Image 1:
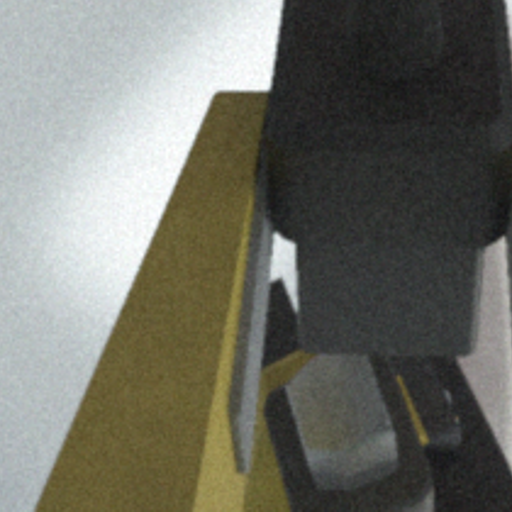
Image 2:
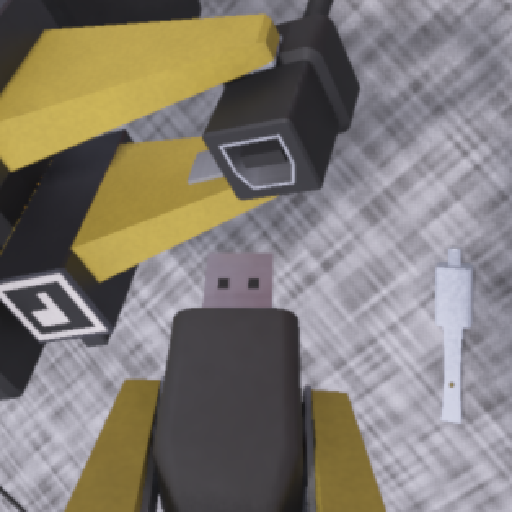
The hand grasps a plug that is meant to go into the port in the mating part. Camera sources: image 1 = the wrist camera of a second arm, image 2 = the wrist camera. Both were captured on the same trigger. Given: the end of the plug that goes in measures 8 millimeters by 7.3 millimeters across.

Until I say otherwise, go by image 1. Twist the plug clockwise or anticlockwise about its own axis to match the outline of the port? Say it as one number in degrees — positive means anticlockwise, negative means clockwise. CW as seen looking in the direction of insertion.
22
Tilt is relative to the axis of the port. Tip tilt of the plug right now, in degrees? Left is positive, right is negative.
+3°
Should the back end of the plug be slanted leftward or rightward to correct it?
It should be slanted leftward.
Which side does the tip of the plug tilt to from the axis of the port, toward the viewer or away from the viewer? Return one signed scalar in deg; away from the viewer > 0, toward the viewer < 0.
-16
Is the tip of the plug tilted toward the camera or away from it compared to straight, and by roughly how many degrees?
Toward the camera, 16°
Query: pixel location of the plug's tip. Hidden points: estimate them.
[336, 400]
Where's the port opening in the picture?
[389, 276]
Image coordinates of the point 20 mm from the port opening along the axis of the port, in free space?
[386, 426]
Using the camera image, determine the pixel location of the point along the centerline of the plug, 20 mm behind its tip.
[351, 464]
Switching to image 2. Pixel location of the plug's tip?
[241, 273]
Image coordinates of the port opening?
[261, 163]
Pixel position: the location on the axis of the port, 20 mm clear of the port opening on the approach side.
[219, 275]
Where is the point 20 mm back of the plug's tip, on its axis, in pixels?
[234, 402]
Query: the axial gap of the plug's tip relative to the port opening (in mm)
15.9
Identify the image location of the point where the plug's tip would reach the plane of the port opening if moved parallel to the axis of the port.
[272, 186]
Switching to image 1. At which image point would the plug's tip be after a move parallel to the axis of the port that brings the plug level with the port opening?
[334, 278]
